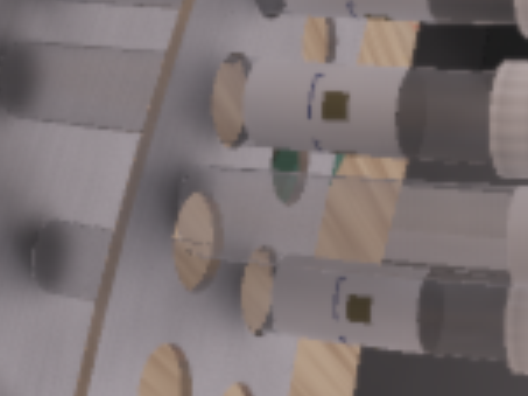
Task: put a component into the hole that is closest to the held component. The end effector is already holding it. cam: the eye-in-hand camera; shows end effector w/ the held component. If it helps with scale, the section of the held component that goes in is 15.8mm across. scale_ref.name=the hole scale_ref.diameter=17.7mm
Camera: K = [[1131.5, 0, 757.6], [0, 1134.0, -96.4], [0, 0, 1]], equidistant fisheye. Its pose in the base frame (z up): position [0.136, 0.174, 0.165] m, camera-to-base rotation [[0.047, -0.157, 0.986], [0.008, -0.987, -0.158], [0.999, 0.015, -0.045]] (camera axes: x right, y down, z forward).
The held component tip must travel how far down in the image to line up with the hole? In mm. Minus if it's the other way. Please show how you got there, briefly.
Tip at (196, 209), hole at (199, 242)
Gap along the axis ≈ 0.3 mm
Pushed straight in, it lands at (195, 209)
Its miss has a component of 31.5 px up in the image
Scale that way ≈ 5.78 px/mm
Offset = 31.5 / 5.78 = 5.4 mm
Answer: 5.4

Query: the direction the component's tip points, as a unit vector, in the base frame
[0.00, -0.02, -1.00]

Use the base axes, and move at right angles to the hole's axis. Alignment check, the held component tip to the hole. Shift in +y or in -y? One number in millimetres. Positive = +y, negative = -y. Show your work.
Move down in the image ≈ 5.5 mm, along [-0.46, -0.89, 0.00]
Move away from the camera ≈ 2.4 mm, along [0.89, -0.46, 0.00]
y: 5.5 × -0.89 + 2.4 × -0.46 = -6.0 mm
Answer: -6.0

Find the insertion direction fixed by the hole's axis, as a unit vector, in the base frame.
[0.00, 0.00, -1.00]

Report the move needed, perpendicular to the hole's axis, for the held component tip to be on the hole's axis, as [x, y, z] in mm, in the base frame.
[-0.5, -5.9, 0.0]
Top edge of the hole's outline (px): (203, 191)
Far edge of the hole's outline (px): (223, 244)
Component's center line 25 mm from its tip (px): (325, 222)
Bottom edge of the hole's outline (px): (195, 292)
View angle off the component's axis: 59 degrees
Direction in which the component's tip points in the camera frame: [-1.00, 0.00, 0.05]
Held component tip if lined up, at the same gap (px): (200, 242)
